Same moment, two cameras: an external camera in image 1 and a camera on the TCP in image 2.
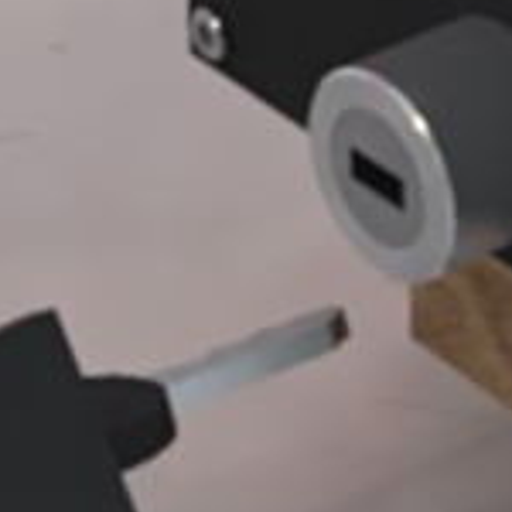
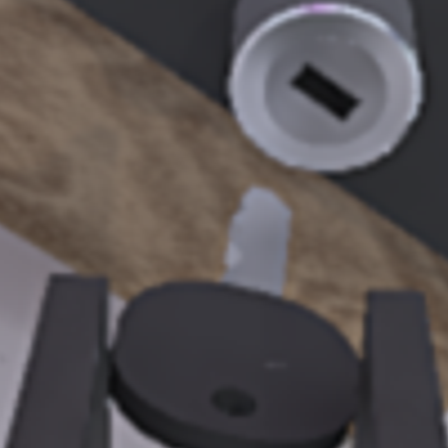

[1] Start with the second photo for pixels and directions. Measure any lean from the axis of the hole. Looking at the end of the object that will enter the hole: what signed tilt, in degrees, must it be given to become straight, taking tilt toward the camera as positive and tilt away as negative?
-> 2°
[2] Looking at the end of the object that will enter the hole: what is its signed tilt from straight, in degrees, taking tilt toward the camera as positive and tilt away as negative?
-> -2°
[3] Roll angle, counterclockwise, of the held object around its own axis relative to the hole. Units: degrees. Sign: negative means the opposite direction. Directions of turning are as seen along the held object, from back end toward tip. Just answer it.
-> 25
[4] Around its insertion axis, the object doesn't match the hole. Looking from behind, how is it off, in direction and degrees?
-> Counter-clockwise by 25°
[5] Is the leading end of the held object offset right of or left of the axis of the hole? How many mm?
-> Left, 6.8 mm
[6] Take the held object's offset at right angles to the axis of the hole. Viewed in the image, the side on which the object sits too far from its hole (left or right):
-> Left
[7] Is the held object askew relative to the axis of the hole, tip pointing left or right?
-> Right
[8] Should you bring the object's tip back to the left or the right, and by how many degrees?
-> The left, 3°
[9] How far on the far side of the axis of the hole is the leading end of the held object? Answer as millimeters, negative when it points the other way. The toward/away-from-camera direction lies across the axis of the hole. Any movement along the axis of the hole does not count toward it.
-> 9.9
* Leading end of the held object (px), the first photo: (341, 320)
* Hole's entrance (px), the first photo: (376, 178)
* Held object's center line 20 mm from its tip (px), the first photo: (138, 401)
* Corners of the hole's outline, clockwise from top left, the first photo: (349, 143), (405, 180), (404, 213), (349, 175)
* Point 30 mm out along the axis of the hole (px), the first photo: (79, 310)
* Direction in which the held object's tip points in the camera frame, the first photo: [0.86, -0.34, 0.37]
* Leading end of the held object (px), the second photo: (258, 199)
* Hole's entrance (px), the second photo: (325, 92)
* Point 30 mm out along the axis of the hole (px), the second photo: (330, 263)
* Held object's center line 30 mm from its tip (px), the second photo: (235, 371)
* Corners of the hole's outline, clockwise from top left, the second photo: (307, 61), (363, 101), (343, 122), (287, 83)
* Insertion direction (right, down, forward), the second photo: [-0.05, -0.63, 0.77]
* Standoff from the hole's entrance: 4.4 mm
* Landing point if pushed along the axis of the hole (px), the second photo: (258, 176)
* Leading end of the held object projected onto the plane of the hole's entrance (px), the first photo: (382, 301)
